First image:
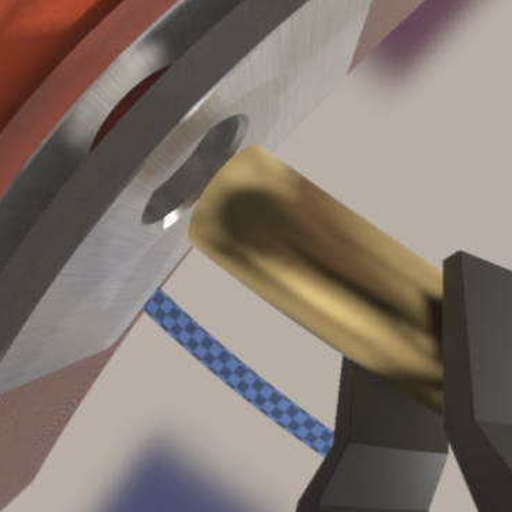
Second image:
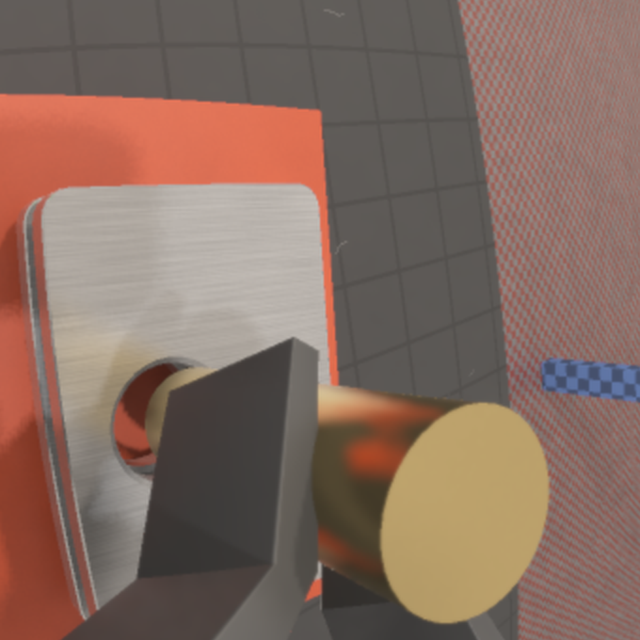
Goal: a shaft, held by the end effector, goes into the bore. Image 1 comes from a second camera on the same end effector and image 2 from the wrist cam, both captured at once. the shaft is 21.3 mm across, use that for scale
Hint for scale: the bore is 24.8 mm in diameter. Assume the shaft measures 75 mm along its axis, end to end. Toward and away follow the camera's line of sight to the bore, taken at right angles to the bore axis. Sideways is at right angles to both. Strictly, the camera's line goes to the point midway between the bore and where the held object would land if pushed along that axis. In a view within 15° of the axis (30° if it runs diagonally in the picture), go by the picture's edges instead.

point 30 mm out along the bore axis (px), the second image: x=259, y=460
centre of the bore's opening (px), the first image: x=195, y=175
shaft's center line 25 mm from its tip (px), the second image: x=252, y=442

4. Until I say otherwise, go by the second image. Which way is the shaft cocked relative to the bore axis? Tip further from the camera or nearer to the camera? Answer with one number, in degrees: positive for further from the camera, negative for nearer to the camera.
+10.4

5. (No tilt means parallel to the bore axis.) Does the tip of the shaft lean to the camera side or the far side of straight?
It leans to the far side, by 10.4°.
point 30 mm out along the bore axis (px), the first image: x=323, y=291
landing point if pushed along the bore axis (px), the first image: x=202, y=172

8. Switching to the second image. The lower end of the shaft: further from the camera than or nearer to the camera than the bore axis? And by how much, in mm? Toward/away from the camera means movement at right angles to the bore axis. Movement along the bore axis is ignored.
1.2 mm further

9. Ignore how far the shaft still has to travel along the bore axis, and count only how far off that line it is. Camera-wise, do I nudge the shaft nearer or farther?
nearer
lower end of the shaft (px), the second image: x=198, y=422
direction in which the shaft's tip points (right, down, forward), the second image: [-0.50, 0.07, 0.86]

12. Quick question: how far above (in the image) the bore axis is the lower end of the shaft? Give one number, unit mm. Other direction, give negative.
+2.2
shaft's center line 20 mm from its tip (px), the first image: x=317, y=262
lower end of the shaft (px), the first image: x=227, y=196
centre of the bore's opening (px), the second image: x=174, y=424
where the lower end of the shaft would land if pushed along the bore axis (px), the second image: x=183, y=416

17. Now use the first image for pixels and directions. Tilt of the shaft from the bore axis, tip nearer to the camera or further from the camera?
further

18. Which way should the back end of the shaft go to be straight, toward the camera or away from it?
Away from the camera, by 8.8°.
